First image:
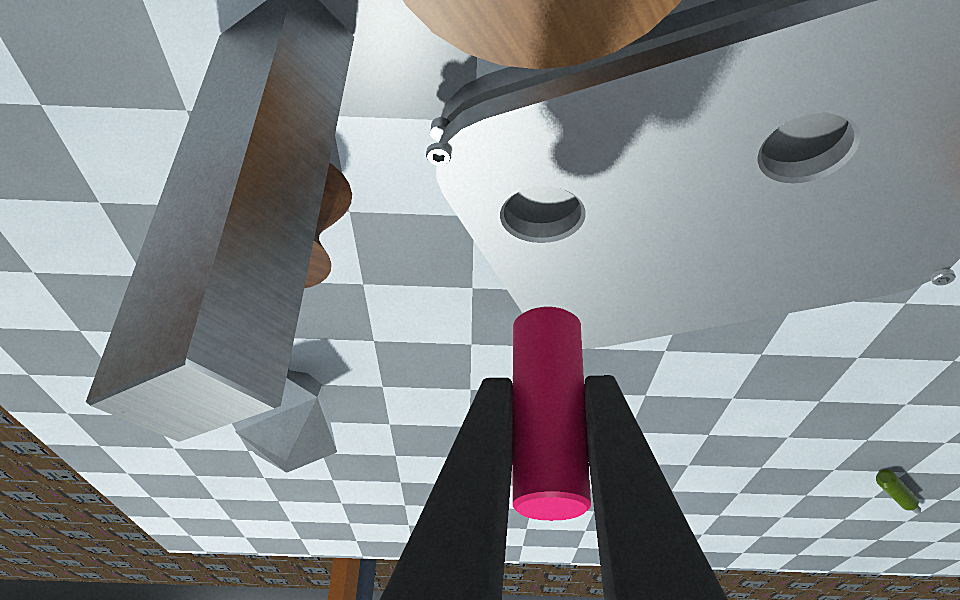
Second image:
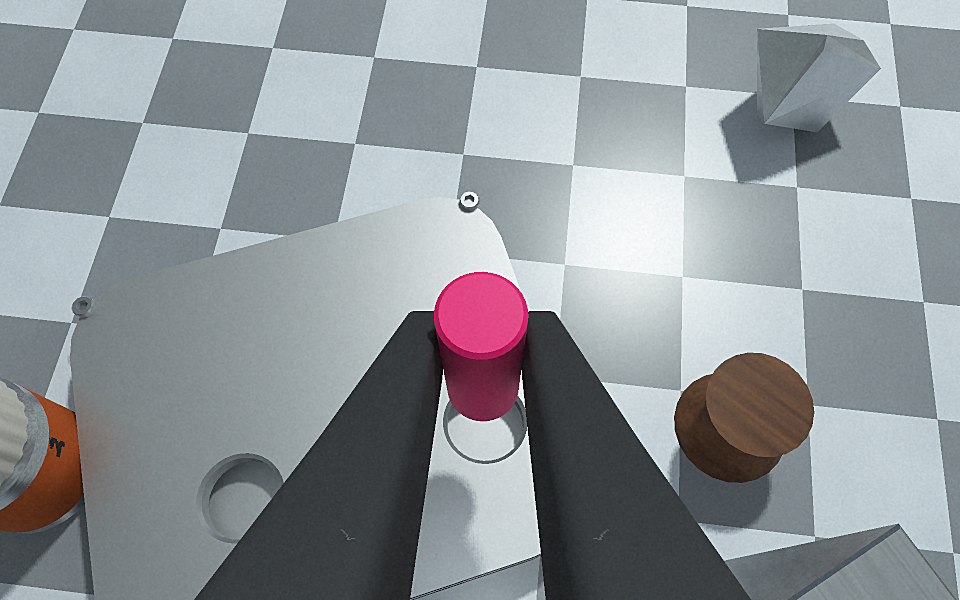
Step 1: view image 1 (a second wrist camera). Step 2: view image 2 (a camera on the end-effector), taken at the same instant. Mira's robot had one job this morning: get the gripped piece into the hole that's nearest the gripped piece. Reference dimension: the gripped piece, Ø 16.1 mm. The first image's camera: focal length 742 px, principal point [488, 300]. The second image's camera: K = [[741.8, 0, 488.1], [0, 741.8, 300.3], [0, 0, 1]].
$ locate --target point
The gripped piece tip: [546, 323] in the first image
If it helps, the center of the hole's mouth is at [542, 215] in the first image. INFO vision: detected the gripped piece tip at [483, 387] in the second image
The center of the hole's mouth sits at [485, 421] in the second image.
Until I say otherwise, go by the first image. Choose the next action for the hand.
It's lined up and straight, so push it straight in.
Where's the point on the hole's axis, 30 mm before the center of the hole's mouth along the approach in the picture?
[544, 310]
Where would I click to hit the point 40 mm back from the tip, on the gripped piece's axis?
[551, 485]
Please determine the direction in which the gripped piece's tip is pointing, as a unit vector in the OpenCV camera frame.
[0.02, -0.83, 0.56]
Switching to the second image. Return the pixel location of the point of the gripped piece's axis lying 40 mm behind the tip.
[481, 323]
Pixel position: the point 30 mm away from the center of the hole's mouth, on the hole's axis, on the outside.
[484, 390]
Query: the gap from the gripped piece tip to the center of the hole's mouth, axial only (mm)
33.9 mm
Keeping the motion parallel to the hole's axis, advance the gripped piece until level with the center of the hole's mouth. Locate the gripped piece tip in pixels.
[483, 422]
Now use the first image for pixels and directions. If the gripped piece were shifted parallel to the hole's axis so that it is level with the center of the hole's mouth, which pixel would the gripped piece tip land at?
[543, 215]
